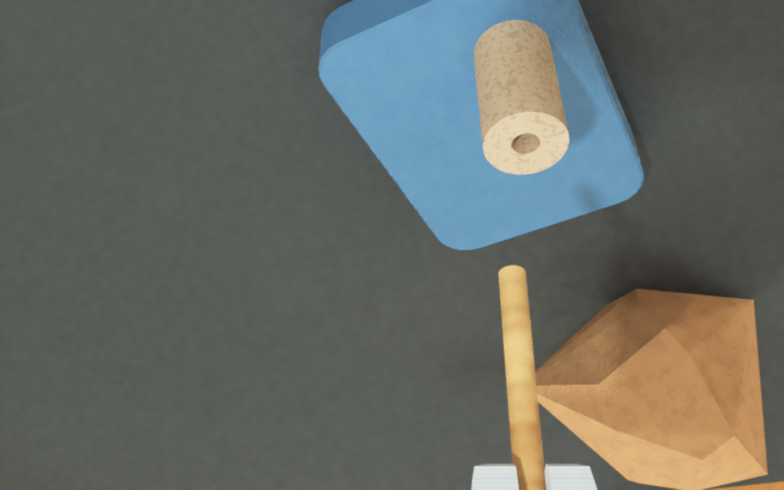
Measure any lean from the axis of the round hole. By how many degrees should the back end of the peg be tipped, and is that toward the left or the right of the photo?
2°, toward the right.
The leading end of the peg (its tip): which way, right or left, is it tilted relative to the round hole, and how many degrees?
Right, 2°
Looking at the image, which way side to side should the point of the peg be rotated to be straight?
Left
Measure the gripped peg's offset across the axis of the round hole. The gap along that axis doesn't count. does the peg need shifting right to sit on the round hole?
yes
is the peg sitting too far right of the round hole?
no
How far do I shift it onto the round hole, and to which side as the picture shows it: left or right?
4.9 mm to the right
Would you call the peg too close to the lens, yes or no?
Yes
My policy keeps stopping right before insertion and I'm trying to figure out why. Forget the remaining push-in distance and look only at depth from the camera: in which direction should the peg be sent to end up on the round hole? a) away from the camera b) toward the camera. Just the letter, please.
a
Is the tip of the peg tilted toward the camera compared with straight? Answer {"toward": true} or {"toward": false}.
{"toward": true}
